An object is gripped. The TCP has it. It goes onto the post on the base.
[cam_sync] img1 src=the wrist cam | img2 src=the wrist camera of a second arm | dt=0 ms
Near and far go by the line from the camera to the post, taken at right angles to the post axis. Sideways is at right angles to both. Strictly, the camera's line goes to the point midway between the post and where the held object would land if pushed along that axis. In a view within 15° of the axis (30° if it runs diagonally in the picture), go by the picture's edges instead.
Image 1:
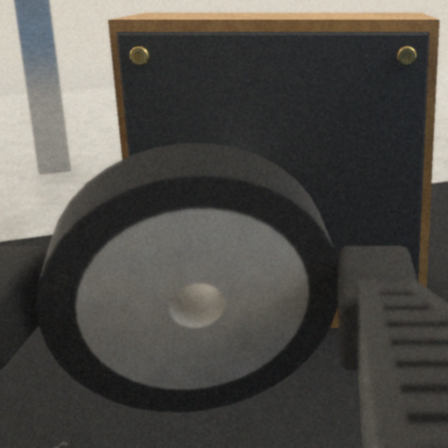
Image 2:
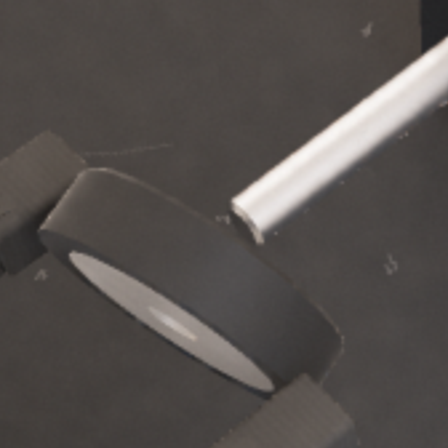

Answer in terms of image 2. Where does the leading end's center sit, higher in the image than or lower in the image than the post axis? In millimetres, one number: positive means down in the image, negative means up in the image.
1.6
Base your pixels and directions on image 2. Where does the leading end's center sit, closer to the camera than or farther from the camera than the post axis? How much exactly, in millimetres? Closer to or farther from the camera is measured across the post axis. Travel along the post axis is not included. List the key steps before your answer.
Image 2: leading end at (217, 260), post at (241, 226)
Image 1: leading end at (194, 262), post at (179, 265)
Let g be the gap along the axis, d the offset away from image 2's camera, and s the offset downward in image 2
s ≈ 1.6 mm
In image 2 it looks 5.4 mm out along the axis: 0.96 g + 0.27 d = 5.4
In image 1 it looks -1.4 mm out along the axis: 0.48 g + 0.88 d + 0.02 s = -1.4
Solving: g = 7.2 mm, d = -5.5 mm
Final answer: 5.5 mm closer
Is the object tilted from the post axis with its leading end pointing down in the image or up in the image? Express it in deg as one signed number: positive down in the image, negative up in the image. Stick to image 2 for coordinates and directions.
-17
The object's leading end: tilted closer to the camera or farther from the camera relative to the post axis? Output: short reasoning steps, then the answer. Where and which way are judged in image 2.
If it were straight, the object would be seen about 76° from end-on
It's seen about 79° from end-on
Its back end leans 79 - 76 = 3° farther from the camera, so its leading end points closer to the camera
Final answer: Closer
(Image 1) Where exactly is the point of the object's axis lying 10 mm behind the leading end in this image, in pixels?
(197, 303)
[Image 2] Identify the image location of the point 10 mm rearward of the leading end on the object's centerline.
(174, 321)
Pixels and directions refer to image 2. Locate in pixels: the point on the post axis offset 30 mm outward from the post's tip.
(67, 359)
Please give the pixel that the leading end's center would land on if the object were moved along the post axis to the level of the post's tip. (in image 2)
(257, 229)
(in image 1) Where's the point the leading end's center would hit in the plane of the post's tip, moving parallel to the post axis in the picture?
(203, 243)
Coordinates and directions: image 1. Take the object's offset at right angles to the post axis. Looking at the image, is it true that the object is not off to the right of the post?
No
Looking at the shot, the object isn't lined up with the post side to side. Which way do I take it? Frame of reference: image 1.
Left
